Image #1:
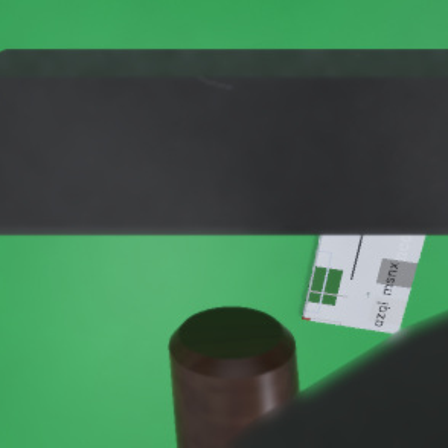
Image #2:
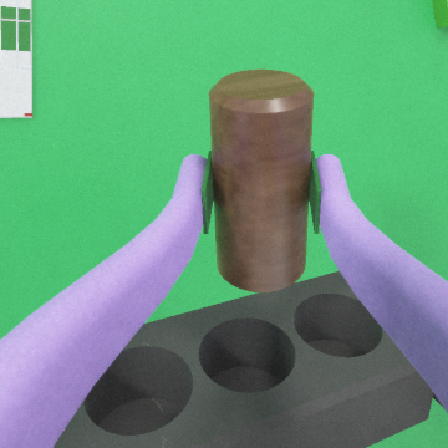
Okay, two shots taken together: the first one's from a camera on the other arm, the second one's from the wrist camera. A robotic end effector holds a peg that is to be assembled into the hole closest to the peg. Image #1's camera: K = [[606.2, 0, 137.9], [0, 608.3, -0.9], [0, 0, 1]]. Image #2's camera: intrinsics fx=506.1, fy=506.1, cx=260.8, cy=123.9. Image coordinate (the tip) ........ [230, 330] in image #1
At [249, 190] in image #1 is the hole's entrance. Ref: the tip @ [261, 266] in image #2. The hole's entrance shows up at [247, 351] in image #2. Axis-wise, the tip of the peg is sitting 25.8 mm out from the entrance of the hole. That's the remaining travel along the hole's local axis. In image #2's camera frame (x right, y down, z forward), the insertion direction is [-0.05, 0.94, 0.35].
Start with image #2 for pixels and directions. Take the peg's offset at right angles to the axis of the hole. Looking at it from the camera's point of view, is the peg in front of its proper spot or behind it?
behind

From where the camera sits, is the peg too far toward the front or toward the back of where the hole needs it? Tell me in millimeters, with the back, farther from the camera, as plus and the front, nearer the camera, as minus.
+2.6 mm

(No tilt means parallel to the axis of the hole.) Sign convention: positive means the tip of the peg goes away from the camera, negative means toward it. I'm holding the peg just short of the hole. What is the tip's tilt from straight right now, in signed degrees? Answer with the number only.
4.8

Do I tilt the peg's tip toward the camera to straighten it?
Yes.

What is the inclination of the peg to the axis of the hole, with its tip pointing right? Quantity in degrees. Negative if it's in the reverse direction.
+2.9

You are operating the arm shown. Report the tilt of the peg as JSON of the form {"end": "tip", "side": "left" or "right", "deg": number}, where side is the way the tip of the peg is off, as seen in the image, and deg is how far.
{"end": "tip", "side": "right", "deg": 2.9}
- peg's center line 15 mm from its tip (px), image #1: [237, 415]
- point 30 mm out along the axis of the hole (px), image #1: [249, 358]
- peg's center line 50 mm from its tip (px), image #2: [261, 83]
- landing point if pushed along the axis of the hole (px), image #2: [256, 345]
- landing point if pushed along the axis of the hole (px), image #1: [230, 188]

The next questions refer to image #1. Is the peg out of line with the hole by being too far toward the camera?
No

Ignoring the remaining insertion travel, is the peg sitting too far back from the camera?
Yes.
